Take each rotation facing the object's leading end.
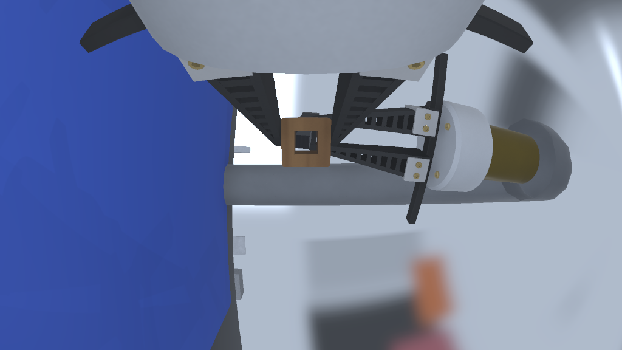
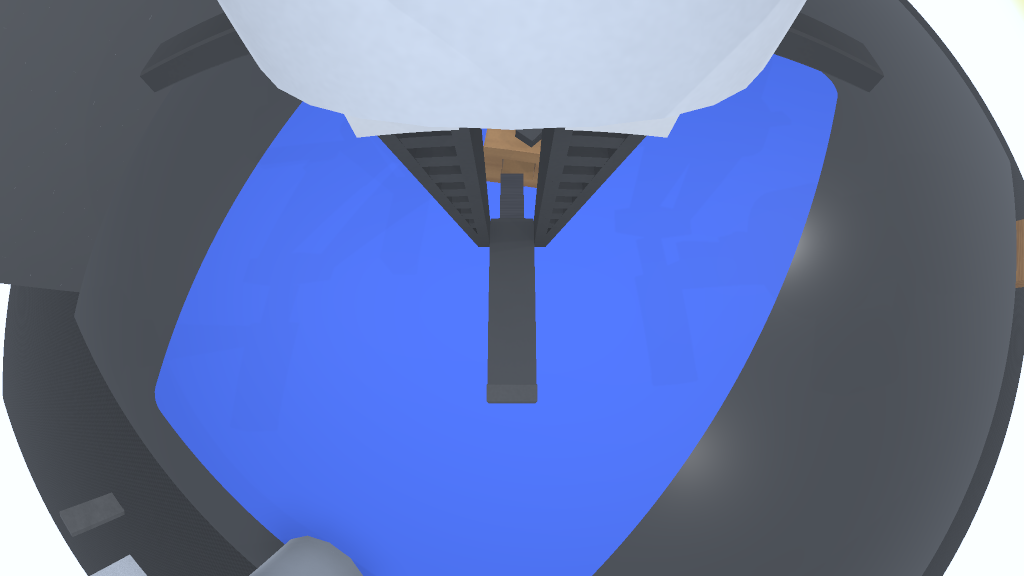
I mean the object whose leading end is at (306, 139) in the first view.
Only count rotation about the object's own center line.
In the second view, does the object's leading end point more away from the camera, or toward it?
toward
